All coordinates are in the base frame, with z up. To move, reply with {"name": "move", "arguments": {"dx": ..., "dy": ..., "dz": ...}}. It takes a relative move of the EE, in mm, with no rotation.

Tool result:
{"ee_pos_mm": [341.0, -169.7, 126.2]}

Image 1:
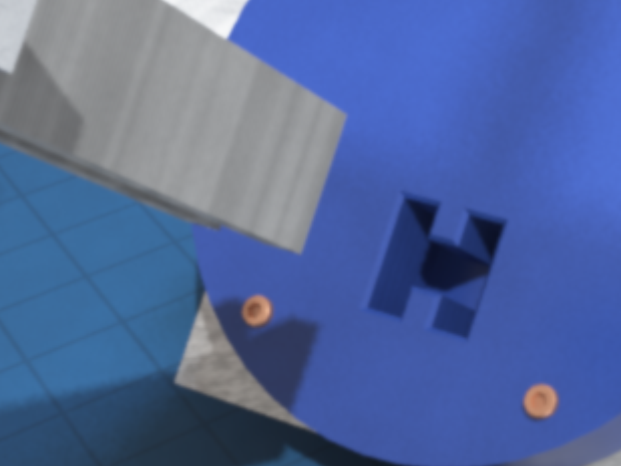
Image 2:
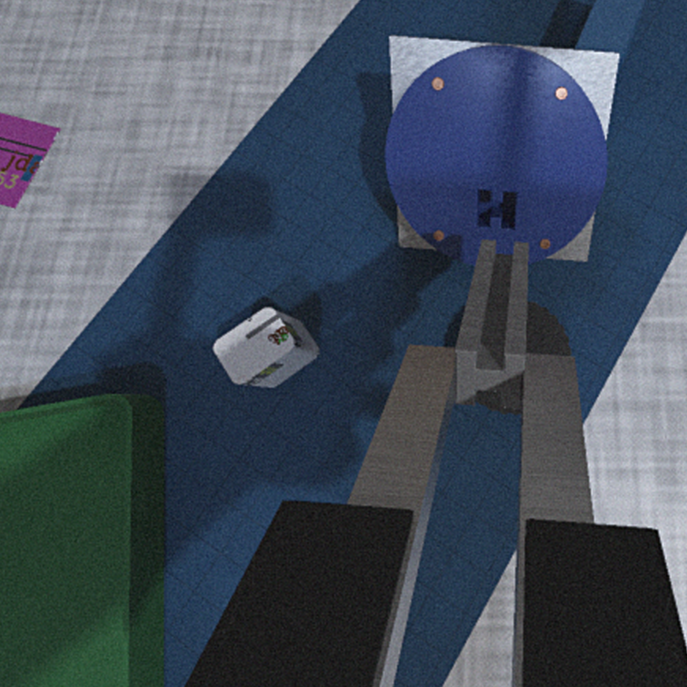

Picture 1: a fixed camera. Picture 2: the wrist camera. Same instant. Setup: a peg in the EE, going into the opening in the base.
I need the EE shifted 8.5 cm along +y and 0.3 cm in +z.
{"name": "move", "arguments": {"dx": 0.0, "dy": 85.0, "dz": 3.0}}
